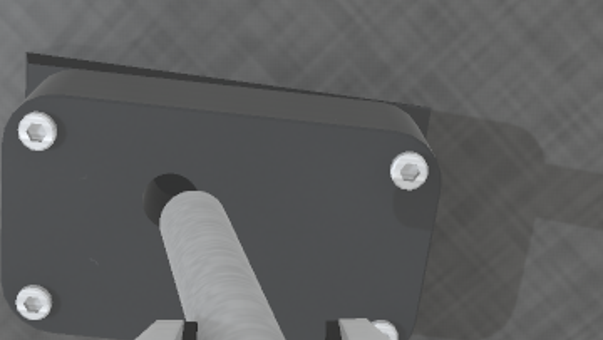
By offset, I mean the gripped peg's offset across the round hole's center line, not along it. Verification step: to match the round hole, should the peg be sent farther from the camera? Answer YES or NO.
YES
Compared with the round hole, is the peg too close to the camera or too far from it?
Too close
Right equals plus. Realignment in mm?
-4 mm
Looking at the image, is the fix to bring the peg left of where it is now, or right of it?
The fix is to bring it left.
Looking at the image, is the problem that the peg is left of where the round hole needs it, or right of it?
It's right of it.
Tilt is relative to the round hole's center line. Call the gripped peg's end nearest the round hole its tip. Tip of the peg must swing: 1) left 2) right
2
